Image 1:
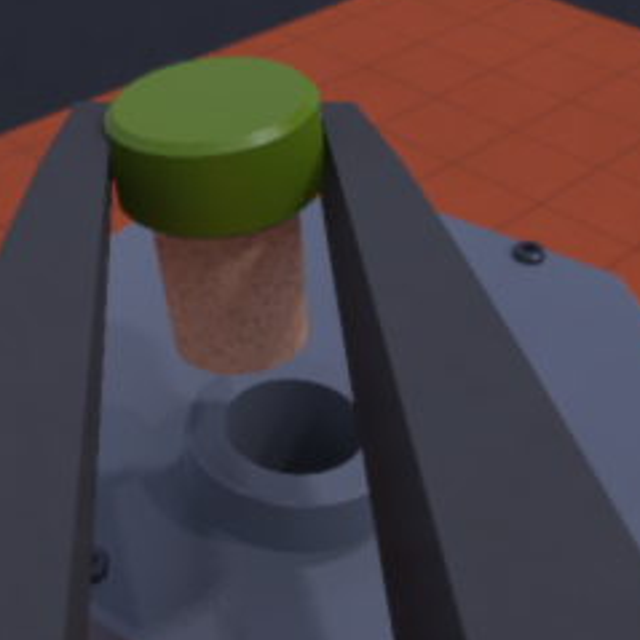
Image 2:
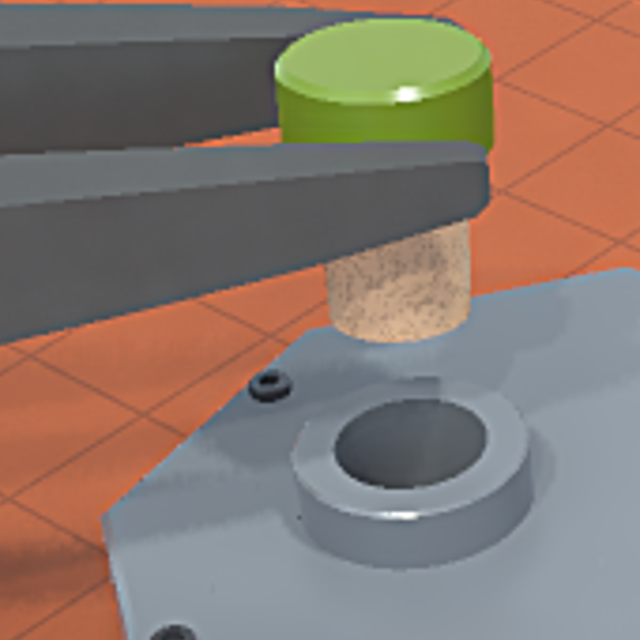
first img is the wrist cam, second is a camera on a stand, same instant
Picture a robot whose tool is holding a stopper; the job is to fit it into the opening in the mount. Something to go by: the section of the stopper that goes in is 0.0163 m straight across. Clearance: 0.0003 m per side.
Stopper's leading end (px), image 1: (240, 333)
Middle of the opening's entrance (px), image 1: (294, 424)
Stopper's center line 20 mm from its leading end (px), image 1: (220, 181)
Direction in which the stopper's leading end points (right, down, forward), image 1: [0.13, 0.89, 0.43]
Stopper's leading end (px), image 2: (400, 310)
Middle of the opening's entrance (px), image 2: (410, 443)
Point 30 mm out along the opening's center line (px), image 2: (382, 212)
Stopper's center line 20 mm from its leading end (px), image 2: (388, 142)
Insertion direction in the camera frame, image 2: [0.03, 0.83, 0.55]
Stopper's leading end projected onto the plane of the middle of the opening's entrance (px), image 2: (412, 407)
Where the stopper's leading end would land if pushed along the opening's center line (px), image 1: (237, 421)

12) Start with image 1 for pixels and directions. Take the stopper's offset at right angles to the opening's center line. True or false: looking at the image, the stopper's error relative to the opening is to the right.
False

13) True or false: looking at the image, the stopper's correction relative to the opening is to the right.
True

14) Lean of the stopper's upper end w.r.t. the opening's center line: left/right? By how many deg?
7.9° left

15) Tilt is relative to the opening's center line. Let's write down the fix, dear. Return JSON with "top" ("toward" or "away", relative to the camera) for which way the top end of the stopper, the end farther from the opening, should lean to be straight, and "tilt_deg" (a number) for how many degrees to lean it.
{"top": "toward", "tilt_deg": 1.8}

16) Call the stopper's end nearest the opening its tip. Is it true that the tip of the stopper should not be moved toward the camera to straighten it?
Yes
